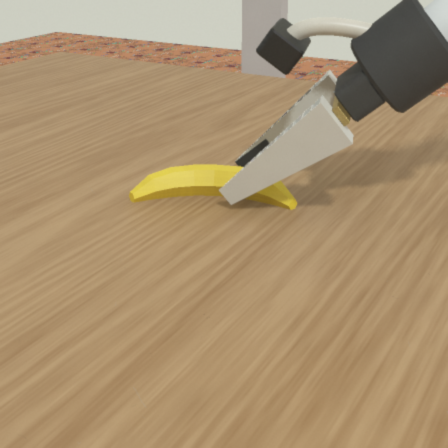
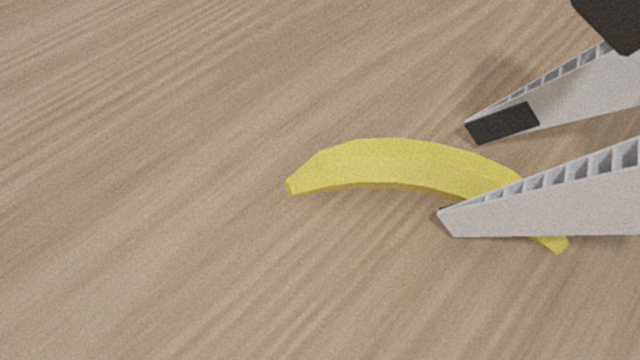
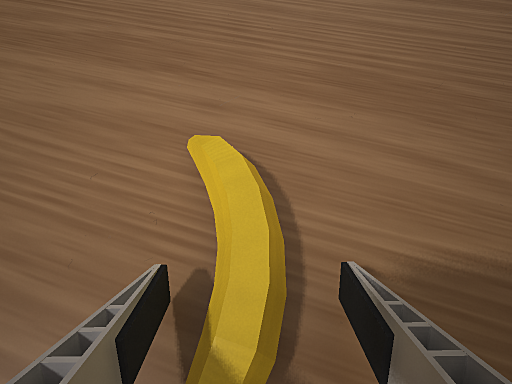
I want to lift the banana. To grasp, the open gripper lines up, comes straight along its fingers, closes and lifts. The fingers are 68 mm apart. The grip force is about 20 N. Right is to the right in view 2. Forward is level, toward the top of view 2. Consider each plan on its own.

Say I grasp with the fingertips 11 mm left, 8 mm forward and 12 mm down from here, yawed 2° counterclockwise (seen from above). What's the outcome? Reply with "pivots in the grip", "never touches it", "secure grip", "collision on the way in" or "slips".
collision on the way in

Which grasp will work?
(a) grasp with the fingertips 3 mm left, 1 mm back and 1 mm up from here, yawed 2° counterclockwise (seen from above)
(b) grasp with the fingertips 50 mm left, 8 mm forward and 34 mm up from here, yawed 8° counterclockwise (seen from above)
(a)

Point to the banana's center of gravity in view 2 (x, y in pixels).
(427, 178)

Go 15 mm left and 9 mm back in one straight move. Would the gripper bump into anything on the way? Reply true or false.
false

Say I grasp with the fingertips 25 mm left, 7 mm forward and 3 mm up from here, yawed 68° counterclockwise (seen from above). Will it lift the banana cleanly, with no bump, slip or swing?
No

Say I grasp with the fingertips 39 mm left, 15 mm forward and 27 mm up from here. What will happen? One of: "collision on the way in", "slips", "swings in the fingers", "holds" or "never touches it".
never touches it
